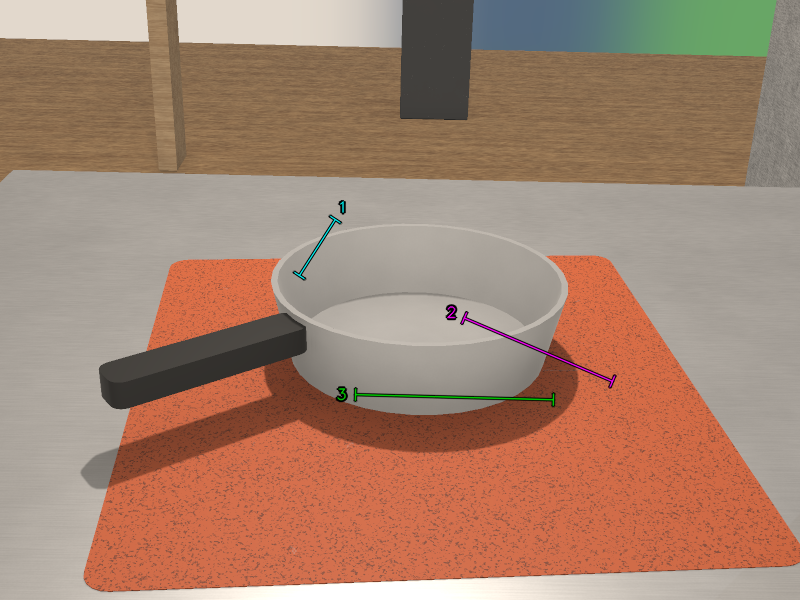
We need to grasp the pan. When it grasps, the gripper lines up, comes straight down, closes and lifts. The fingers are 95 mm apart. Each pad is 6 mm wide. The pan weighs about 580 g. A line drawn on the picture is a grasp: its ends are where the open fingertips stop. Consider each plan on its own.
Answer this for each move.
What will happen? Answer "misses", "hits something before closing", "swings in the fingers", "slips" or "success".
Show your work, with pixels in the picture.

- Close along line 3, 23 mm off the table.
Open fingertips: (355, 394) and (553, 399)
Way in: clear.
Between the pads: nothing. They close 8 mm to the side of it.
Answer: misses

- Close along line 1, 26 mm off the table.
Open fingertips: (299, 275) and (335, 219)
Way in: a finger hits the pan at (302, 248).
Answer: hits something before closing
